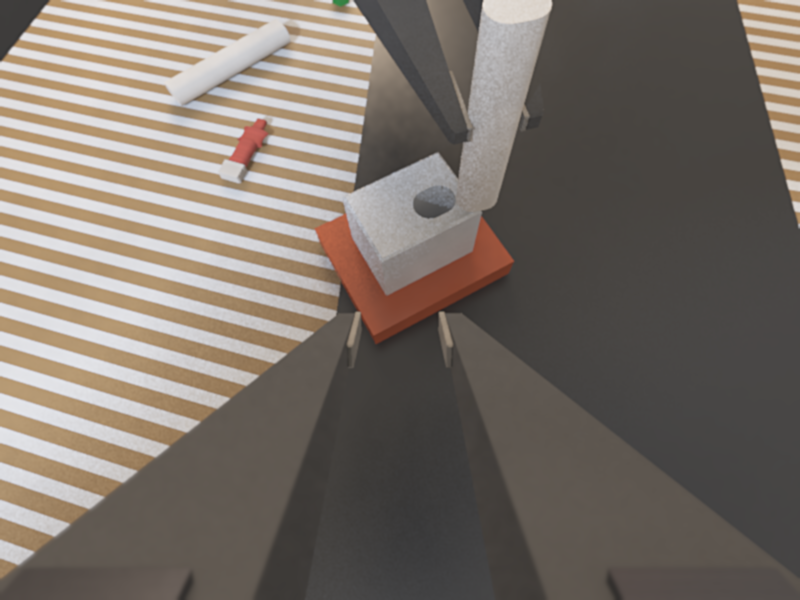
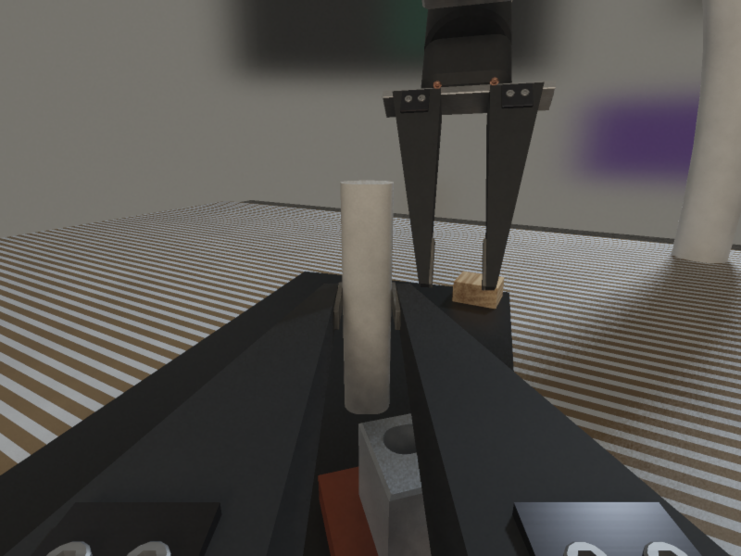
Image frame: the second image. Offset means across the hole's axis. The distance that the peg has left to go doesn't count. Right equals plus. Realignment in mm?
17.0 mm
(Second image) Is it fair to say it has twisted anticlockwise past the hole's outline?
No
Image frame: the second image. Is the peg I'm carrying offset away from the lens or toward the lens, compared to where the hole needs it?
It's offset away from the lens.
